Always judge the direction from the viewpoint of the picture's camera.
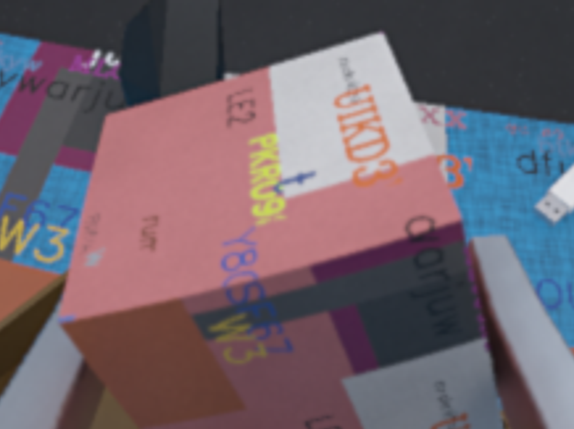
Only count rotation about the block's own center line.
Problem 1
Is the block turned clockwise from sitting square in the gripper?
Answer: No
